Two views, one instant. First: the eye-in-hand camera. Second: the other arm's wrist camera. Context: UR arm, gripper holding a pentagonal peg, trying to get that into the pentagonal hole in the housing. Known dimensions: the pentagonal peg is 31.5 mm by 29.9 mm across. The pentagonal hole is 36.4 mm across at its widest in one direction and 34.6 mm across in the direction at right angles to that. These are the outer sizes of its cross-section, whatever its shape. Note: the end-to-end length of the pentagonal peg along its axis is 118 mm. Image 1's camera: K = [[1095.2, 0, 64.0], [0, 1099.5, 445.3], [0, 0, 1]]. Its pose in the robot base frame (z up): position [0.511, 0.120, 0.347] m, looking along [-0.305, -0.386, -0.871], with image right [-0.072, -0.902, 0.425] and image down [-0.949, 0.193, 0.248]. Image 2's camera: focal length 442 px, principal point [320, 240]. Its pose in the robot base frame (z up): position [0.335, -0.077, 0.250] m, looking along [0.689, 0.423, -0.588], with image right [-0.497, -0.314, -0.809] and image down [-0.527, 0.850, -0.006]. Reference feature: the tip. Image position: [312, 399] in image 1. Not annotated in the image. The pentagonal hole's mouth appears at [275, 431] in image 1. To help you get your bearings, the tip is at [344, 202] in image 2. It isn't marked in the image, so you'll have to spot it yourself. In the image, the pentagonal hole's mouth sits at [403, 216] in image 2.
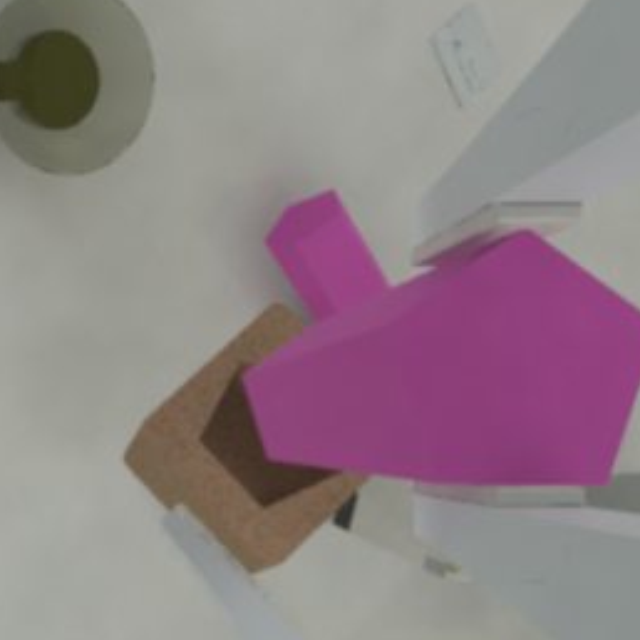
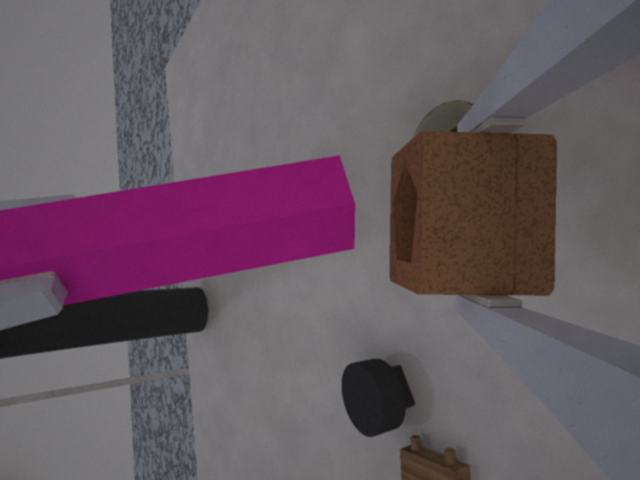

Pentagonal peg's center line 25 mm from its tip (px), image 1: [338, 395]
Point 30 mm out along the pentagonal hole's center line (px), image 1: [310, 402]
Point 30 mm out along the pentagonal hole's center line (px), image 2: [316, 214]
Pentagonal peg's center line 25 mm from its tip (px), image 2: [271, 215]
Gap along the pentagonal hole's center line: 20.7 mm
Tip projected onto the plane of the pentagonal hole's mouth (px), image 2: [403, 203]
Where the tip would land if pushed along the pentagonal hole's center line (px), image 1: [287, 419]

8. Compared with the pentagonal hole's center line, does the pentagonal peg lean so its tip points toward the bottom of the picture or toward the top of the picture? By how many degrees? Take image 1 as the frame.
12° up

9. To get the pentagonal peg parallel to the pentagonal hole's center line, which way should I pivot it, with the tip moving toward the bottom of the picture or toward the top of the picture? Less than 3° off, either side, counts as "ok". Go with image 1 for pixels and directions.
Down

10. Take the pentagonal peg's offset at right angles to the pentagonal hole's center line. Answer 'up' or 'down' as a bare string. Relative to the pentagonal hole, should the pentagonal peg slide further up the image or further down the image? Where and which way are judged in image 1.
down

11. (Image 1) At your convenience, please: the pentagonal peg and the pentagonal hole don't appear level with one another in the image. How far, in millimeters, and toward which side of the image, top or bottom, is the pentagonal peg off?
Toward the top, 3.1 mm

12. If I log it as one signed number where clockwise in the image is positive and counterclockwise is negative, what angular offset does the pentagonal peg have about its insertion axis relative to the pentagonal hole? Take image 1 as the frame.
25°

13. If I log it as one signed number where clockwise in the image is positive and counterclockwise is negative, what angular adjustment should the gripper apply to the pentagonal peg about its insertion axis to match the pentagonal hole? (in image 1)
-25°

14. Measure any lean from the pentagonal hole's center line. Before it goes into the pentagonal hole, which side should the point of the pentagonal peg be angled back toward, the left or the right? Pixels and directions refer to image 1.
It should be angled back toward the left.

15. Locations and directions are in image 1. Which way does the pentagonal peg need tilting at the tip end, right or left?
Left

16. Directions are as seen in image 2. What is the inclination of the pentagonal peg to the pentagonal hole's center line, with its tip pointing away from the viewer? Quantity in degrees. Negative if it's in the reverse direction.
6

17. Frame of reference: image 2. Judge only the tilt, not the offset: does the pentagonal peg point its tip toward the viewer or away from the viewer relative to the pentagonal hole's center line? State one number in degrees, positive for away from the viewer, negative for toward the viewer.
6
